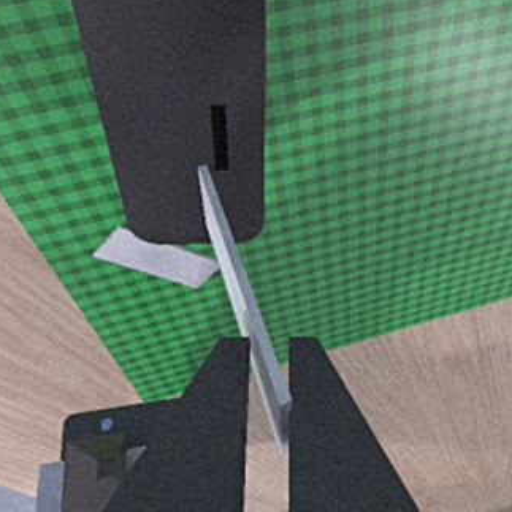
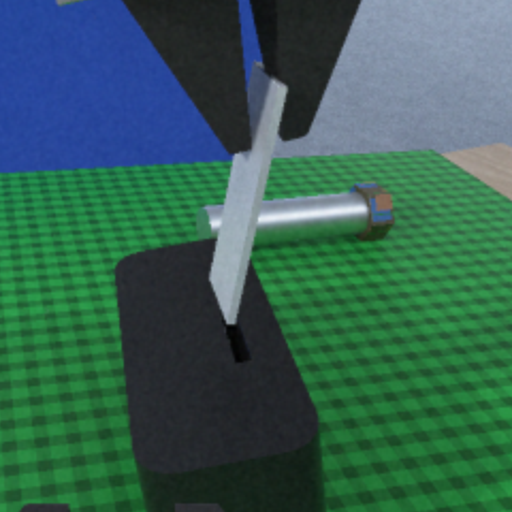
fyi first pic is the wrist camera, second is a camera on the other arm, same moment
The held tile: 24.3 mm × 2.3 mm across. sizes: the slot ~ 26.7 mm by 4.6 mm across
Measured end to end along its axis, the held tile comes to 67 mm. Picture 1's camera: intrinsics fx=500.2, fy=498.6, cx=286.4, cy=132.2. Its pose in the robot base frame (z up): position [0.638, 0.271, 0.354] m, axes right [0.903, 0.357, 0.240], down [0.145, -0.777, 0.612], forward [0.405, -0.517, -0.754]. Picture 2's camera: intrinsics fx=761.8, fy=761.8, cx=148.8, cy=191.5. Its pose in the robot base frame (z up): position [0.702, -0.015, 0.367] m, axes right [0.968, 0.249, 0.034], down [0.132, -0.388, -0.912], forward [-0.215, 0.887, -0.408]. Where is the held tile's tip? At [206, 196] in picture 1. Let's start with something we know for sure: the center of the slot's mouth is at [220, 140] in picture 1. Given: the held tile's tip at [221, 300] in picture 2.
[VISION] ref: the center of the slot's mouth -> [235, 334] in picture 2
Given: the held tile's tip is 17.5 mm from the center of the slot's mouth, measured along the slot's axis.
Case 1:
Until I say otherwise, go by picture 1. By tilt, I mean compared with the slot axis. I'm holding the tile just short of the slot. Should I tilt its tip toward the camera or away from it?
Toward the camera.
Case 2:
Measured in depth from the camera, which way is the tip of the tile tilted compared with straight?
Away from the camera
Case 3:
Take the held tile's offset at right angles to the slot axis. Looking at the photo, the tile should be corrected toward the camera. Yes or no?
Yes
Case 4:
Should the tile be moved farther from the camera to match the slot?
No
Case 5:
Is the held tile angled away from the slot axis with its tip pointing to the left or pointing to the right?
left
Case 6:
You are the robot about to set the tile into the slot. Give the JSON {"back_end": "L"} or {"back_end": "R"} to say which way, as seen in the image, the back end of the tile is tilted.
{"back_end": "R"}
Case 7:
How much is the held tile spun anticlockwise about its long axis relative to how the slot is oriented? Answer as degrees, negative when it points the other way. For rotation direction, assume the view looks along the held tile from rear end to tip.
2
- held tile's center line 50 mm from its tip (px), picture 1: [258, 350]
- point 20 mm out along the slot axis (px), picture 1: [216, 185]
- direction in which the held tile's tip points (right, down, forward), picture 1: [-0.35, -0.59, 0.73]
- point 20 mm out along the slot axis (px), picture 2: [227, 279]
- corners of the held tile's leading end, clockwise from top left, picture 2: [209, 278], [216, 279], [234, 324], [226, 324]
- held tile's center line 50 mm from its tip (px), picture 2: [256, 136]
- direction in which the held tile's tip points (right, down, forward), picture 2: [-0.14, 0.91, 0.39]
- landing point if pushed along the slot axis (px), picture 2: [228, 350]
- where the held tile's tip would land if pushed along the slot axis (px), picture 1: [210, 156]
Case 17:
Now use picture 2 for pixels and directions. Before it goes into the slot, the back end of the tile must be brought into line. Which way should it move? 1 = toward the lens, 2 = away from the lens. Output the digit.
1
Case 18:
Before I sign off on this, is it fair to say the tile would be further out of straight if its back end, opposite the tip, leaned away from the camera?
Yes
